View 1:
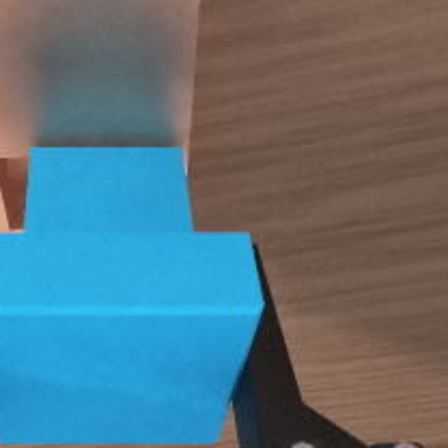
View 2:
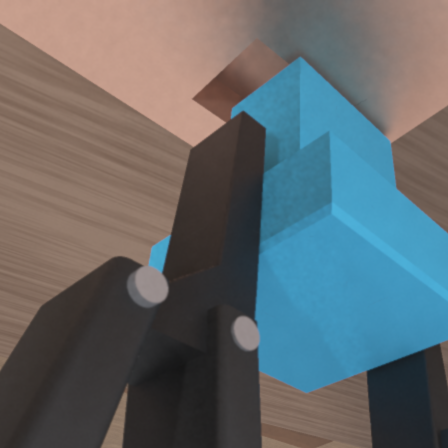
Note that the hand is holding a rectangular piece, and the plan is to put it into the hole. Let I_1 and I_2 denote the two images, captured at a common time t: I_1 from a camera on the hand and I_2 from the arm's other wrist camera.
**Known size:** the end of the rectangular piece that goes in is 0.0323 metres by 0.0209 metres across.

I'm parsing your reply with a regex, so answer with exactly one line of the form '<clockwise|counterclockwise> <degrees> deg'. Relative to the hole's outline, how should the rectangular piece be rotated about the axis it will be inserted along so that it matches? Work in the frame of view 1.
counterclockwise 3 deg

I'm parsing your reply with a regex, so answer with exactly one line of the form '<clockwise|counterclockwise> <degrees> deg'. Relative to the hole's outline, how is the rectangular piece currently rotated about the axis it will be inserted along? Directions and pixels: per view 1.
clockwise 3 deg

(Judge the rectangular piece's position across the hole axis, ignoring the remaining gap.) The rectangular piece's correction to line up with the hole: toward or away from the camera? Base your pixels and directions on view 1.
Away

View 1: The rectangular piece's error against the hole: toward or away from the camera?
Toward

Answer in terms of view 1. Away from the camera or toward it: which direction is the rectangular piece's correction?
Away from the camera.

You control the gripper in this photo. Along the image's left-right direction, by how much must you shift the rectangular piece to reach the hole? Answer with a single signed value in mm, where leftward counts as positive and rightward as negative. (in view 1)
+7.3 mm
